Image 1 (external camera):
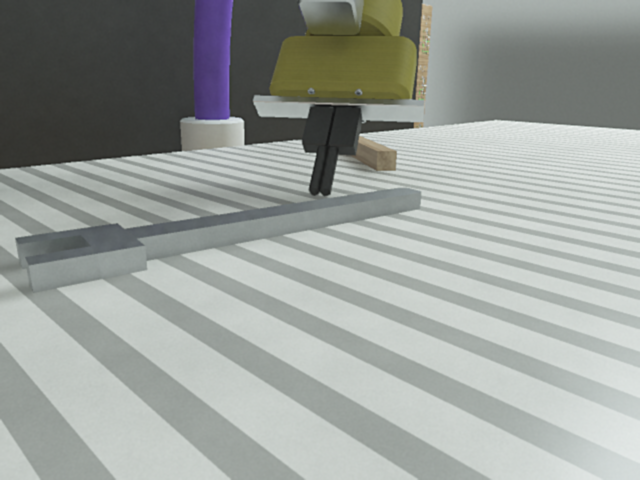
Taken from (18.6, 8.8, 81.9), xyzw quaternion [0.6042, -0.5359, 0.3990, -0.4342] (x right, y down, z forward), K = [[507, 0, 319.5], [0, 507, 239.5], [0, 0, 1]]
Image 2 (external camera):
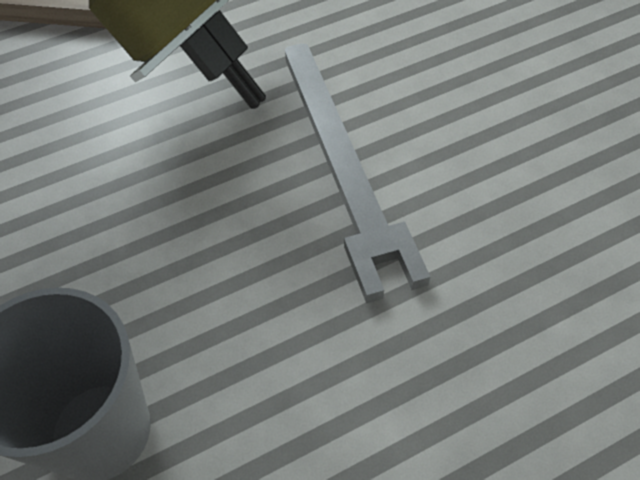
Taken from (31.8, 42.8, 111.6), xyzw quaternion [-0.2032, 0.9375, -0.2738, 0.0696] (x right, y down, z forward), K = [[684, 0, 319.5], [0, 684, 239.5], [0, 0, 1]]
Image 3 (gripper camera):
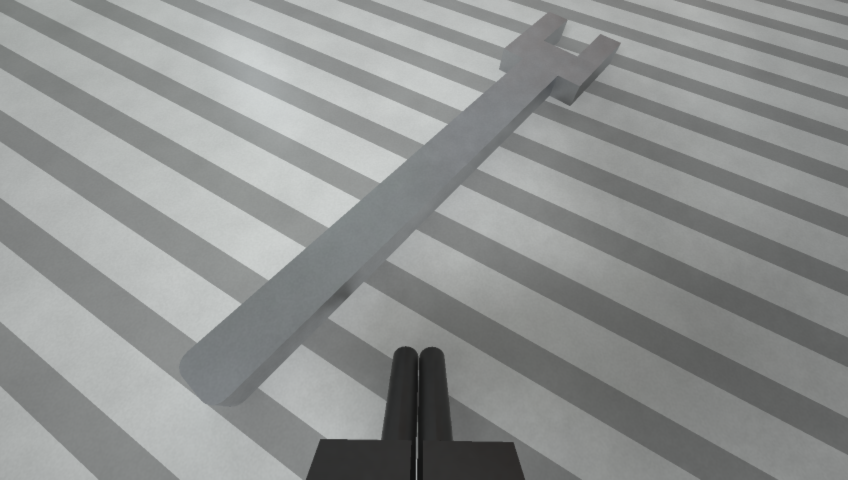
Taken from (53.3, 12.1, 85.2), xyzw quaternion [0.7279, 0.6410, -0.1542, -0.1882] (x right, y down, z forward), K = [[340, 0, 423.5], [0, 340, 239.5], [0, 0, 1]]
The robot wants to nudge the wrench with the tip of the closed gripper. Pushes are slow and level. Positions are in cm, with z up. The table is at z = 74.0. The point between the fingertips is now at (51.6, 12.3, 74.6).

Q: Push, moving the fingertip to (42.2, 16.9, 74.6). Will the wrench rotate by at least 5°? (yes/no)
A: no
